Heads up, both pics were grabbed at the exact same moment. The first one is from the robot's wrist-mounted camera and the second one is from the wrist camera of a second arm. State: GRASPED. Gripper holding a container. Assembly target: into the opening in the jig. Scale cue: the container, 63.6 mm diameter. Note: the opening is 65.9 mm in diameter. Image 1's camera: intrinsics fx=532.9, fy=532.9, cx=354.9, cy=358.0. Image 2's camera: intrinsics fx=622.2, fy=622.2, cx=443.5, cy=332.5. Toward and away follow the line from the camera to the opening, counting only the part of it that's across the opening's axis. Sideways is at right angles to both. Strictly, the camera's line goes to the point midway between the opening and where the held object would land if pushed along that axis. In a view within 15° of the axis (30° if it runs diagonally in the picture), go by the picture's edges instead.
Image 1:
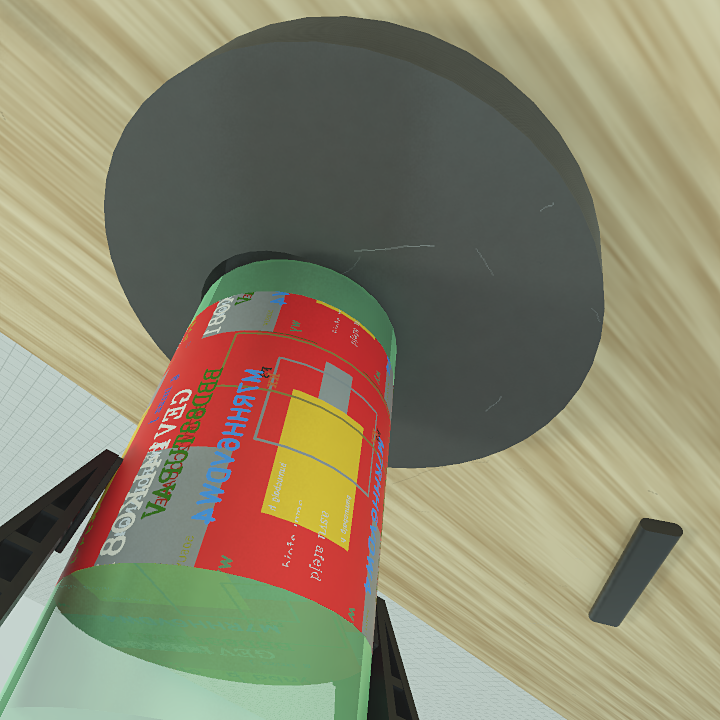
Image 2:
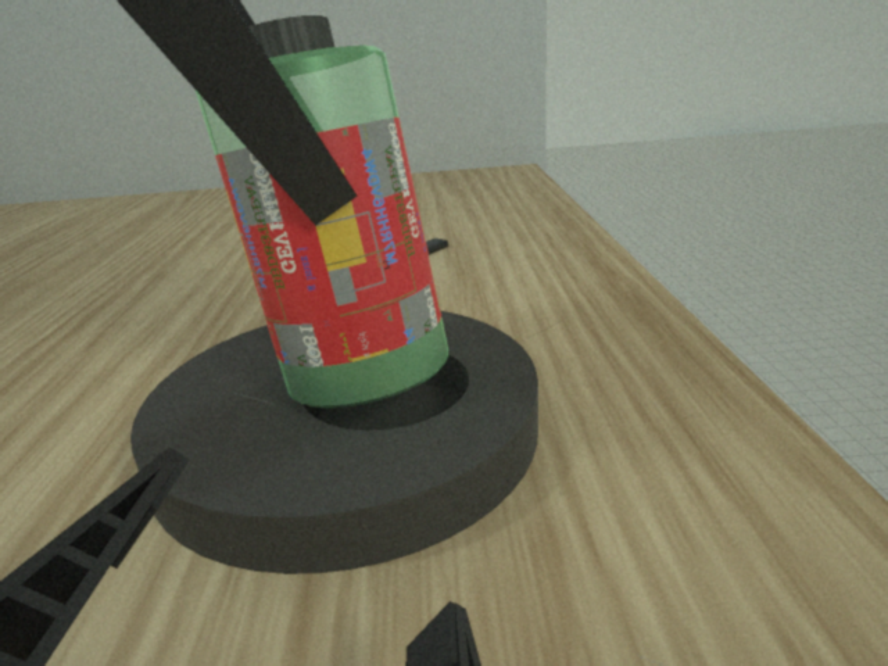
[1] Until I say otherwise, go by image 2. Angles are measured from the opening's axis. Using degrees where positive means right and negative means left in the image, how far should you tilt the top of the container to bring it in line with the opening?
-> 7°
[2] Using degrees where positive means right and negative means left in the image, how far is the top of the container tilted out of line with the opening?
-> -7°
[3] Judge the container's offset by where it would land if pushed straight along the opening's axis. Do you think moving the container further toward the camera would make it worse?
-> No
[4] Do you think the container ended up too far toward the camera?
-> No
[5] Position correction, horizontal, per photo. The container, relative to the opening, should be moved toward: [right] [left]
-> Right
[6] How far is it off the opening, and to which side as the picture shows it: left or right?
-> 5.7 mm to the left
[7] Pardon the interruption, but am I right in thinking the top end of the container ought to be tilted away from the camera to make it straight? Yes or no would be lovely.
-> No
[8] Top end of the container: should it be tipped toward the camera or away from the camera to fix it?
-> toward
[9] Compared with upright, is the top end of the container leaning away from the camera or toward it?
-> away
